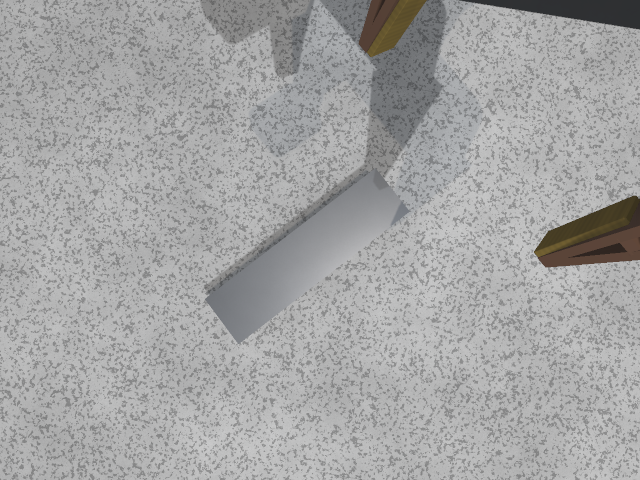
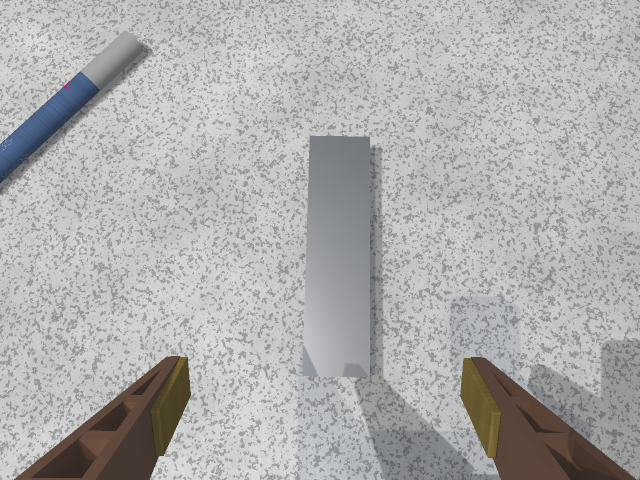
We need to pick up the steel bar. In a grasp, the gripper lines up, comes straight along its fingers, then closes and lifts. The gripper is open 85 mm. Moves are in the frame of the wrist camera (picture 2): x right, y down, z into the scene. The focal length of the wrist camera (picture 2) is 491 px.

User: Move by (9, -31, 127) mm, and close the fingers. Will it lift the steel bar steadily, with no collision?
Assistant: Yes
